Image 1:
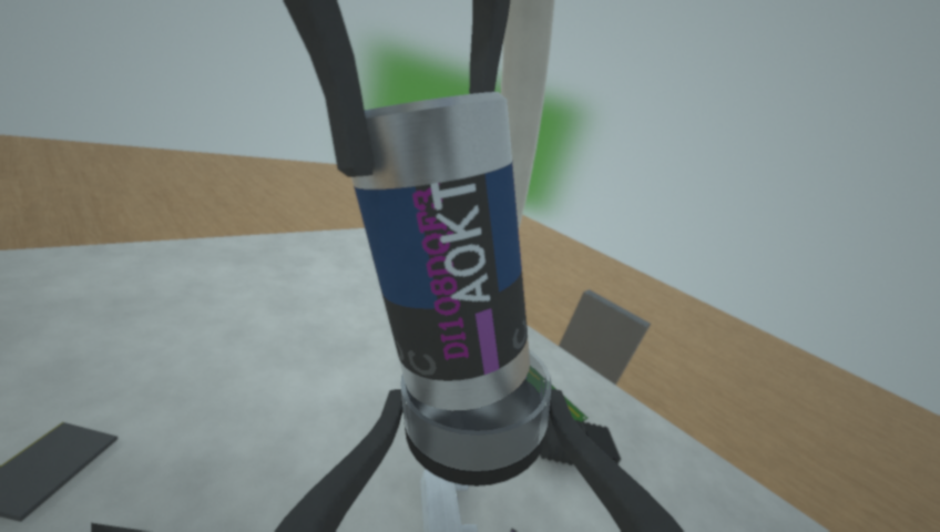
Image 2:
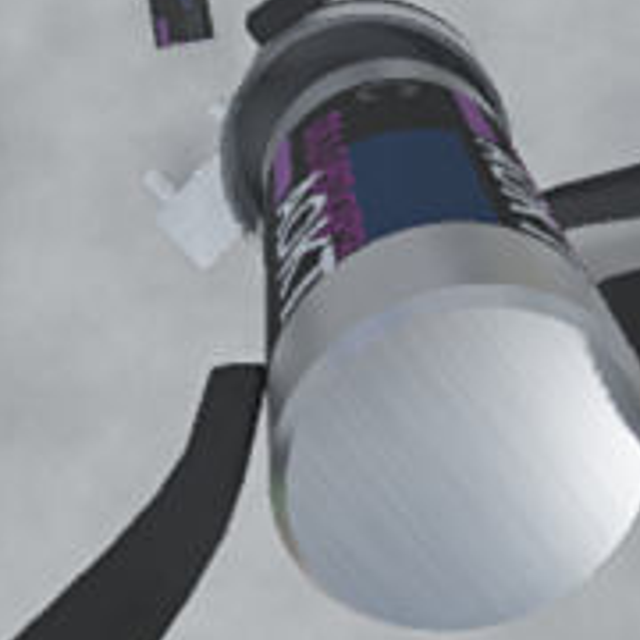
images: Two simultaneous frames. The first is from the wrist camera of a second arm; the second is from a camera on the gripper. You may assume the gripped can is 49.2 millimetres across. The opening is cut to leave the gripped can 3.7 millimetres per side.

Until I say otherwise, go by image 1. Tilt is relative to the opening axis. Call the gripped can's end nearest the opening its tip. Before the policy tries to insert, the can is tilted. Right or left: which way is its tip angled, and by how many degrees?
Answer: Right, 7.8 degrees
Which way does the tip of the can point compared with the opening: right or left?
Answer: Right
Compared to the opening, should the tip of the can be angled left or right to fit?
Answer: Left.
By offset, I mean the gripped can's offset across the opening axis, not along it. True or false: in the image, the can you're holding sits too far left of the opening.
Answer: True
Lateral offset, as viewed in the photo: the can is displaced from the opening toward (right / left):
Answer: Left
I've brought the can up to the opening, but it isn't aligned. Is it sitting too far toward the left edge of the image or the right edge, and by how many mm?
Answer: The left edge, 3.4 mm
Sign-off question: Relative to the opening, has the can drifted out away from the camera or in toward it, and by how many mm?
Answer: In toward the camera, 2.3 mm
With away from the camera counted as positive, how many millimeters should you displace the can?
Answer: 2.3 mm
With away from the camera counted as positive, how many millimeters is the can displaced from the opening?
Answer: -2.3 mm
